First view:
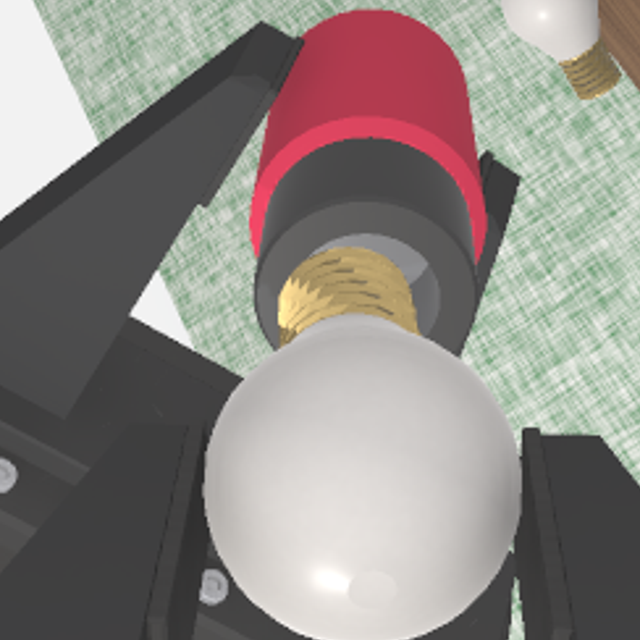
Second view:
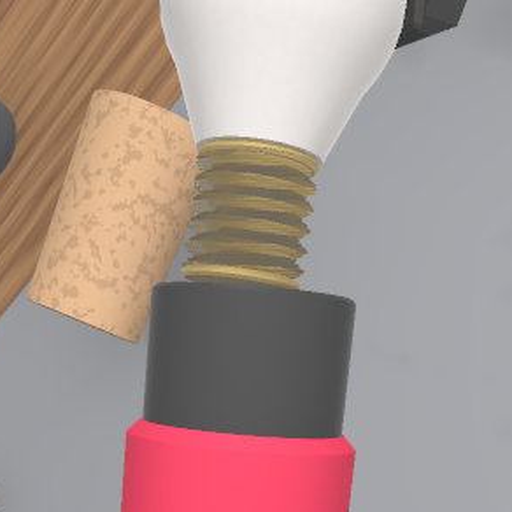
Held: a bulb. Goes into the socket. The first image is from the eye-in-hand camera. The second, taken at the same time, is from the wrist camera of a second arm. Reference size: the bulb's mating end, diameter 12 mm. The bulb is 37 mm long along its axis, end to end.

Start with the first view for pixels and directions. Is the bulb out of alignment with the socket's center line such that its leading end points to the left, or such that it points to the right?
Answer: left
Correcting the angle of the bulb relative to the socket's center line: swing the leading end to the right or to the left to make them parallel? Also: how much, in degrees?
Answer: right, 4 degrees
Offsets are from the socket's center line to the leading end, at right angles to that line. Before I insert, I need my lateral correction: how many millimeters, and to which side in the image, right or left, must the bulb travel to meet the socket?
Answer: 2 mm, right
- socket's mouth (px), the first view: (365, 300)
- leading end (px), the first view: (346, 303)
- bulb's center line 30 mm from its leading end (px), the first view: (365, 520)
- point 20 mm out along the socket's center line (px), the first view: (362, 431)
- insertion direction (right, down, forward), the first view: [0.03, -0.51, 0.86]
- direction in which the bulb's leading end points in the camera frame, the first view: [-0.04, -0.51, 0.86]
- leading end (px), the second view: (240, 285)
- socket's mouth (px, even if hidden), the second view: (254, 292)
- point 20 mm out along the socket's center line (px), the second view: (274, 72)
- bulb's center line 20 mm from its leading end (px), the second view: (272, 66)
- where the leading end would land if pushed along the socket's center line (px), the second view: (239, 291)
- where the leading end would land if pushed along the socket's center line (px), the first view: (346, 300)
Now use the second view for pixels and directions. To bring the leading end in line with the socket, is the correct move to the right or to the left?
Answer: right
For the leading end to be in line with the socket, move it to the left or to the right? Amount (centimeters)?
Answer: right, 0.1 cm
